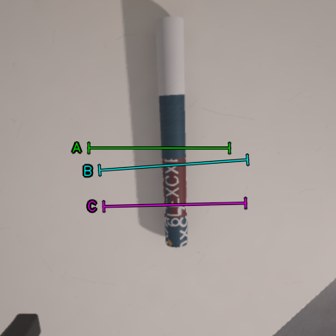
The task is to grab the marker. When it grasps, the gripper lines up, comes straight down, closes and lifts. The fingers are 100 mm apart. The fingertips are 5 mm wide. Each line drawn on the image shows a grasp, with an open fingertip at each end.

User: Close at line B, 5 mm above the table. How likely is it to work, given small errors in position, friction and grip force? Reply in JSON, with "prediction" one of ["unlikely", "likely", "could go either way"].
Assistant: {"prediction": "likely"}
